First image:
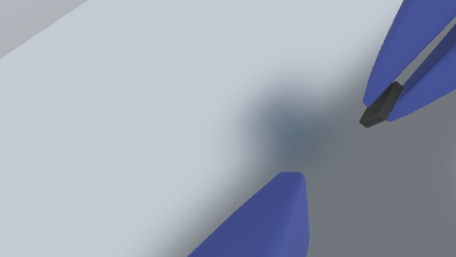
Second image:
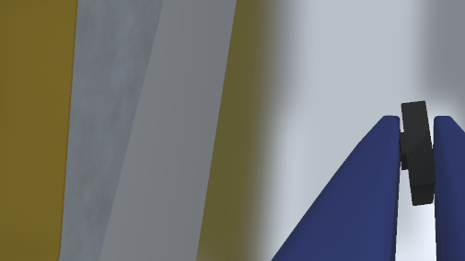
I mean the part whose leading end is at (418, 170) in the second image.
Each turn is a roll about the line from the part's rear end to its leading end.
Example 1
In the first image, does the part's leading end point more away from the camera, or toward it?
Toward
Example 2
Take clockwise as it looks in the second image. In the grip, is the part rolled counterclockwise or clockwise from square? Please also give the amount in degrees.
Counterclockwise, 7.4°
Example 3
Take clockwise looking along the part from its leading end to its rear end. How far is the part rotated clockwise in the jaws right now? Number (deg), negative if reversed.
7.4
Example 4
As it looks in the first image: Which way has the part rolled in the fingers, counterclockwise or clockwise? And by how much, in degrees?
Clockwise, 7.4°
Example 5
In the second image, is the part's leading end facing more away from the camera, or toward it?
Away
